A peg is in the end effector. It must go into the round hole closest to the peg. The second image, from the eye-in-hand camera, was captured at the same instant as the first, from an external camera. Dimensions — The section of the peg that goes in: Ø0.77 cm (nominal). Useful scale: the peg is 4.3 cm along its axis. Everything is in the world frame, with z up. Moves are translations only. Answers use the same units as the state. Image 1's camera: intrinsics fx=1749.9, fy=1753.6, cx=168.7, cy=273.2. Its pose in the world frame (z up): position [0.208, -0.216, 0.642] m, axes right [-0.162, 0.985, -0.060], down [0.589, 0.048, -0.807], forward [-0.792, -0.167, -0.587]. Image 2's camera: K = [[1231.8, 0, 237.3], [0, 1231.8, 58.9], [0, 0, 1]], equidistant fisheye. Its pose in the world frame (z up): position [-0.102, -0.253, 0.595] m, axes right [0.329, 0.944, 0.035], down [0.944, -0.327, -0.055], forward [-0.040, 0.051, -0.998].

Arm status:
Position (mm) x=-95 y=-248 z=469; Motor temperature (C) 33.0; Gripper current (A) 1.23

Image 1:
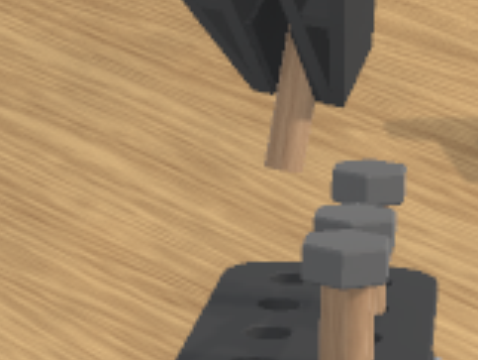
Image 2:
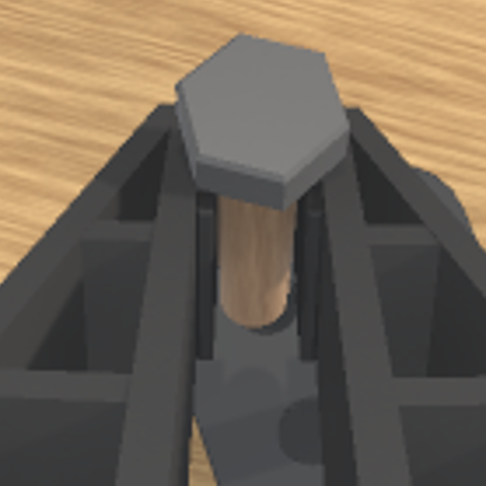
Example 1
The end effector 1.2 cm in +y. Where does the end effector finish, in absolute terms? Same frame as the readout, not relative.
x=-95 y=-236 z=469
